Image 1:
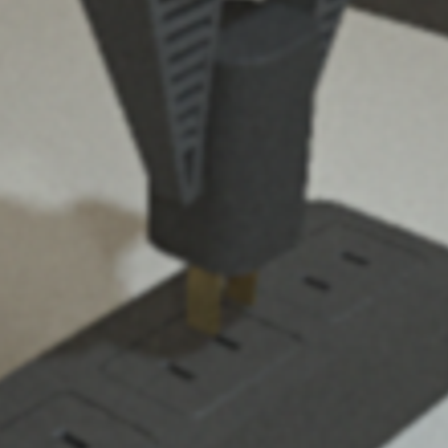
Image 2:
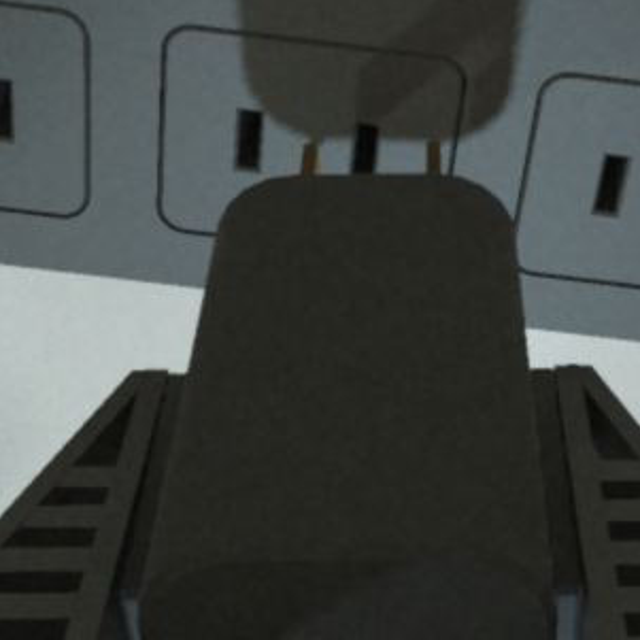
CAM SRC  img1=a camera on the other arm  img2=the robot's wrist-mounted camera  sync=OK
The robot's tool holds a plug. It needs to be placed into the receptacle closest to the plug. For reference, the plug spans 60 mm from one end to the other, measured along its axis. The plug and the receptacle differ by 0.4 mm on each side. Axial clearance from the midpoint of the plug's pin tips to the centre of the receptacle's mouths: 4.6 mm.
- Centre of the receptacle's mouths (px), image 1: [202, 354]
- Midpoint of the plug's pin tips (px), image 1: [221, 315]
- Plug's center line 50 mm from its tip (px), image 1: [234, 77]
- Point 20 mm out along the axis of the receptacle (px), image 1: [196, 265]
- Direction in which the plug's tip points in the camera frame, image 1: [-0.04, 0.73, 0.69]
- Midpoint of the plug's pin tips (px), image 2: [373, 165]
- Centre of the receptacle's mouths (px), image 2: [306, 148]
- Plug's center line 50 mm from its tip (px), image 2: [355, 550]
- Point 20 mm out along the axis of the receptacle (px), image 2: [283, 249]
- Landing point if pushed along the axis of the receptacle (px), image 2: [375, 144]
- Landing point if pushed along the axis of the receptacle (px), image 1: [222, 335]
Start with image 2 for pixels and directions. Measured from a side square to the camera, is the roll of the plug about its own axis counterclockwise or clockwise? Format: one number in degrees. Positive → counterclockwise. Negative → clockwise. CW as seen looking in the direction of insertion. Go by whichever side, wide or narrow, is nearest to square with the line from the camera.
+4
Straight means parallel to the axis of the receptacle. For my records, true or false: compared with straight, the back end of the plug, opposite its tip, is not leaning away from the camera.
False
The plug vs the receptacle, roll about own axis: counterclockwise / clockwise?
Counterclockwise
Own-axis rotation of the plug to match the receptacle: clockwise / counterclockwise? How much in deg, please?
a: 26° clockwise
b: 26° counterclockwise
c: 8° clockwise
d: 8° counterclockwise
c
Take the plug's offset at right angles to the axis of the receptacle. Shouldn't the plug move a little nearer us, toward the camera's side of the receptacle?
No
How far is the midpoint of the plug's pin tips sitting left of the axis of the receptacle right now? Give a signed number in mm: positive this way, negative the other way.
-7.3
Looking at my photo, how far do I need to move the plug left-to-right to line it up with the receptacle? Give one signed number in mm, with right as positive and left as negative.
-7.3 mm
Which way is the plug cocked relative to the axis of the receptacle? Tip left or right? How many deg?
Left, 3°
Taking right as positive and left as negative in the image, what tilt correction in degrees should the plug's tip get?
3°
